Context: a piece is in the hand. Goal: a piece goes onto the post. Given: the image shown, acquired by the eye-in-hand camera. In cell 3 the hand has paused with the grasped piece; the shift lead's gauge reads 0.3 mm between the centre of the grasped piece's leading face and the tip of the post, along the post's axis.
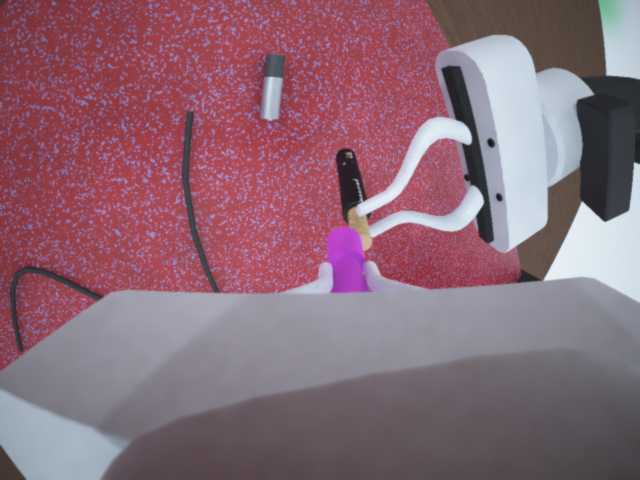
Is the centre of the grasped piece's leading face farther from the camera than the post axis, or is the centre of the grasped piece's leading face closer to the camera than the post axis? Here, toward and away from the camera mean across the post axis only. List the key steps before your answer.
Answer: Leading end at [343, 241], post at [361, 243]
Gap along the axis ≈ 0.3 mm
Pushed straight on, it lands at [343, 240]
Its miss has a component of 4.9 px closer to the camera
Scale that way ≈ 1.68 px/mm
Offset = 4.9 / 1.68 = 2.9 mm
Answer: Closer
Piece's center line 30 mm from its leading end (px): [349, 284]
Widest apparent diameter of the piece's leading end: 34 px
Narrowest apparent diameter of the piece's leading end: 28 px
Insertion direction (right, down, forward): [0.00, -0.58, 0.81]
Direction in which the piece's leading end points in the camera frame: [-0.01, -0.57, 0.82]
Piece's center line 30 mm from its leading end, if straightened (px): [347, 284]
